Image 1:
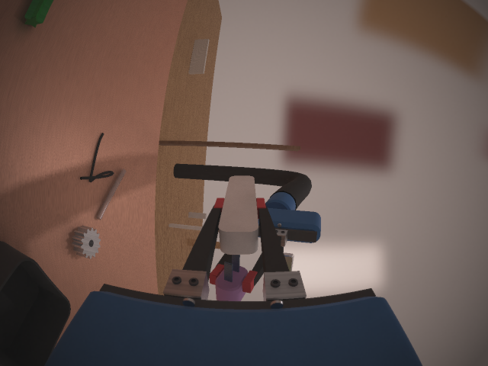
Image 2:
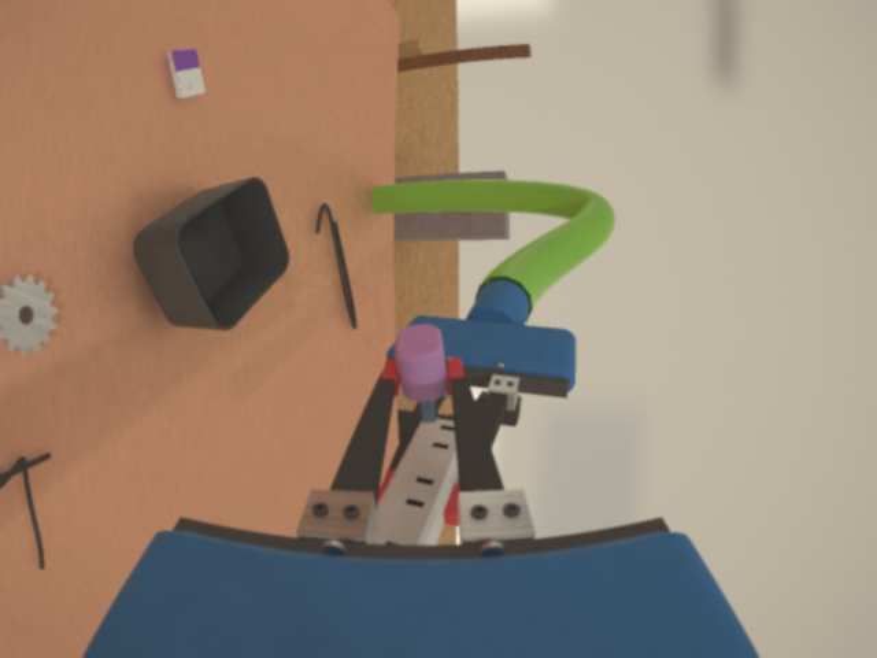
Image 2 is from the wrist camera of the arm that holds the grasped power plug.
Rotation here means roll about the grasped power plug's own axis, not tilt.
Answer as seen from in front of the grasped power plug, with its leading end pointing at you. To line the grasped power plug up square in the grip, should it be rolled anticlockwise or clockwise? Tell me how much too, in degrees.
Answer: anticlockwise, 3.6 deg
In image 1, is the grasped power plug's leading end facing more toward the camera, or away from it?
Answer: toward
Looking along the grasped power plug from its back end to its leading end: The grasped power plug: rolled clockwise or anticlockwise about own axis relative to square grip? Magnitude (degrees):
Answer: anticlockwise, 3.6 deg
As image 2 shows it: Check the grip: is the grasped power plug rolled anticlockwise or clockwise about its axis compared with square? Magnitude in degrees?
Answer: anticlockwise, 3.6 deg
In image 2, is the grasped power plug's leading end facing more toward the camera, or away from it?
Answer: away
